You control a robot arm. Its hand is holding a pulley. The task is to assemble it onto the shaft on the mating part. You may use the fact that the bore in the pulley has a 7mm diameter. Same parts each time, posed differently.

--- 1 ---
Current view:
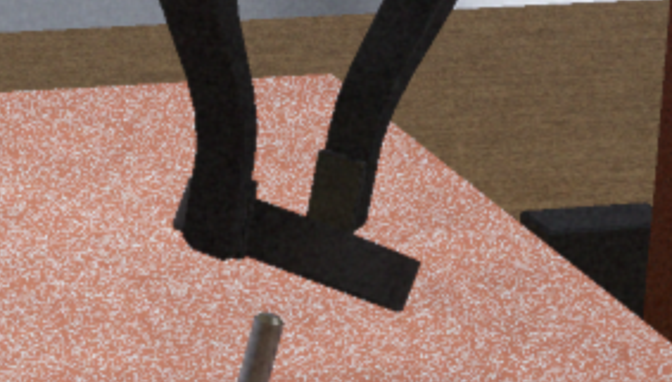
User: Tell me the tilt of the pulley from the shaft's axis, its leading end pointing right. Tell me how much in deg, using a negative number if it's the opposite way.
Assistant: -6
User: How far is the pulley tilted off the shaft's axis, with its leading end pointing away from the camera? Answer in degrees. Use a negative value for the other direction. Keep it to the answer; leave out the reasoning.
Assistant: -9
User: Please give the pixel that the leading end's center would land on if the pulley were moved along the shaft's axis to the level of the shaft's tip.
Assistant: (272, 317)
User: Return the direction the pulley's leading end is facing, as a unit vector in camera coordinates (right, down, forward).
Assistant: [-0.35, 0.94, 0.04]
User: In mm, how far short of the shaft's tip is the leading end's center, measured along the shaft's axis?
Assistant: 9.2 mm

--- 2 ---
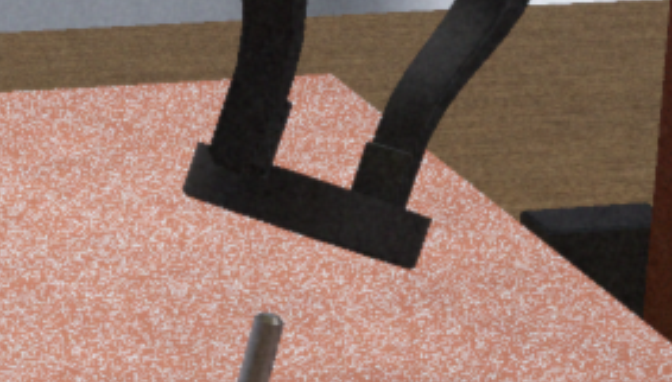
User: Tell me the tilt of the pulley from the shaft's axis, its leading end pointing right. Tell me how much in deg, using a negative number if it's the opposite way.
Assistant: -4
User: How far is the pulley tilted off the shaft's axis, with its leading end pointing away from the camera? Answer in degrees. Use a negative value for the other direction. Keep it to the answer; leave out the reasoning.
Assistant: -8
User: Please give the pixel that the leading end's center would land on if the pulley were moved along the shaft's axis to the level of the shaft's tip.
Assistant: (274, 314)
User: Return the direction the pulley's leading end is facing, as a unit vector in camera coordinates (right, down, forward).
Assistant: [-0.31, 0.95, 0.07]
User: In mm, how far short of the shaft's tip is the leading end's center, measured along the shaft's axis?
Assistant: 16.5 mm

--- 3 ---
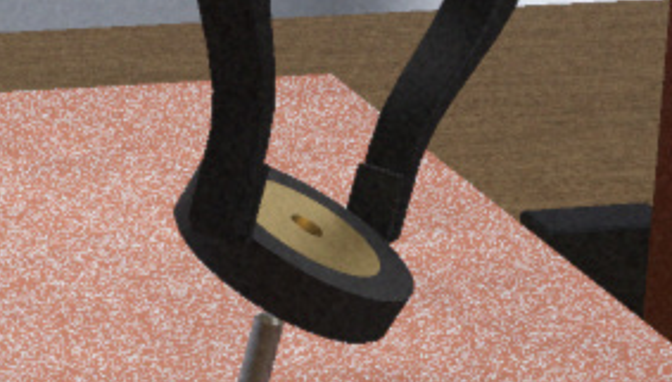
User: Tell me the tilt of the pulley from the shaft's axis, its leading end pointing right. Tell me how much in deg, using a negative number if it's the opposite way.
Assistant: -16
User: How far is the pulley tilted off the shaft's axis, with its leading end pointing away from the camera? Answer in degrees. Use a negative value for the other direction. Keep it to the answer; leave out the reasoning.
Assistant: 11
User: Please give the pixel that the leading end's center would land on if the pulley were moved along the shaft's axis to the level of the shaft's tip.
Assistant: (267, 316)
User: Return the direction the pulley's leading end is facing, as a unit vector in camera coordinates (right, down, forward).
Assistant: [-0.47, 0.80, 0.38]
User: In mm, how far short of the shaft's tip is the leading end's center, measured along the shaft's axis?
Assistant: 9.2 mm
